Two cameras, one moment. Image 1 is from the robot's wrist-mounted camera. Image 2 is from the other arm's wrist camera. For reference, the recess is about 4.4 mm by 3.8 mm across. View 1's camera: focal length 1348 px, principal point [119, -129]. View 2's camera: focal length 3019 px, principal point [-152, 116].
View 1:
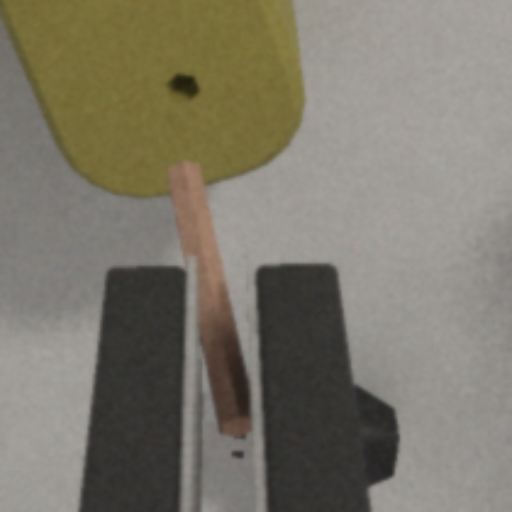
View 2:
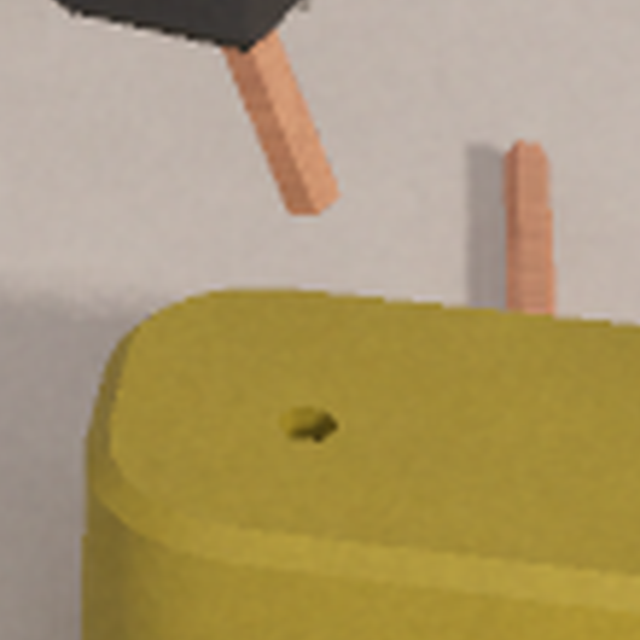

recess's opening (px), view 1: [183, 88]
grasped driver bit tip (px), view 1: [183, 171]
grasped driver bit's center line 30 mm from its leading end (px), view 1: [237, 420]
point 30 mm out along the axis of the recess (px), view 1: [176, 230]
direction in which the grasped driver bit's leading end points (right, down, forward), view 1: [-0.13, -0.61, 0.78]
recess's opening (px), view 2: [307, 423]
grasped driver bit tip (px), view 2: [313, 200]
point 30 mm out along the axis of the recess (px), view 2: [331, 41]
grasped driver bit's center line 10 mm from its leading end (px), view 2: [264, 78]
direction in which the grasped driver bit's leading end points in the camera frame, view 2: [0.39, 0.80, 0.45]
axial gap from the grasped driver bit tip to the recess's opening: 18.2 mm
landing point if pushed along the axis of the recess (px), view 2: [299, 425]
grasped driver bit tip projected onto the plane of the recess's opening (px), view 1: [186, 91]
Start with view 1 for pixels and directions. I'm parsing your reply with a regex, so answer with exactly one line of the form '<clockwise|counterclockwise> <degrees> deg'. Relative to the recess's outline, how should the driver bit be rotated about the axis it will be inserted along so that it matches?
counterclockwise 16 deg
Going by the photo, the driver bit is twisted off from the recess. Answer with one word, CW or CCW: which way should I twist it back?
CCW
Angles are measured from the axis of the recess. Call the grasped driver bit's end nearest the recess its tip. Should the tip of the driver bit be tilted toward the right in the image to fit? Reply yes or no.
yes
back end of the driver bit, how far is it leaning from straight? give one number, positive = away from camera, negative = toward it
+18°
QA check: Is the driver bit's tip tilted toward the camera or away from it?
The tip is tilted 18° toward the camera.
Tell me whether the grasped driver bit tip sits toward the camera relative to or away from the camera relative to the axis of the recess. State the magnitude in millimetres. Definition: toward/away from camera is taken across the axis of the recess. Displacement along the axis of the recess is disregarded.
away, 0.4 mm
